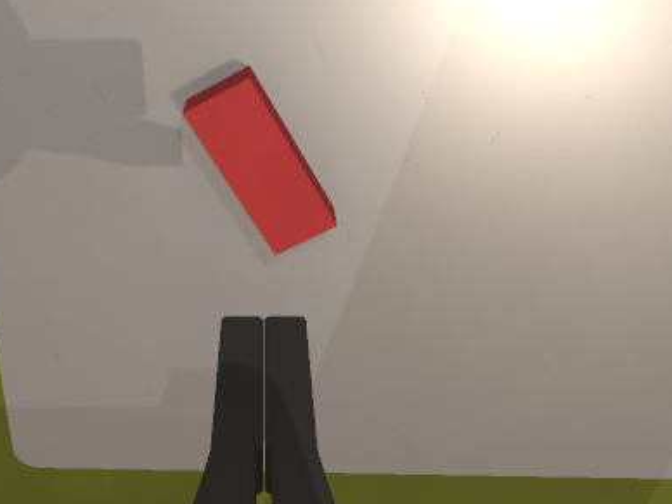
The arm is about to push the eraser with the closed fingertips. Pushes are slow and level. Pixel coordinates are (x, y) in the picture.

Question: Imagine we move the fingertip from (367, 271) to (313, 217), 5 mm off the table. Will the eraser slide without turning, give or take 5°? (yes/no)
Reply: yes
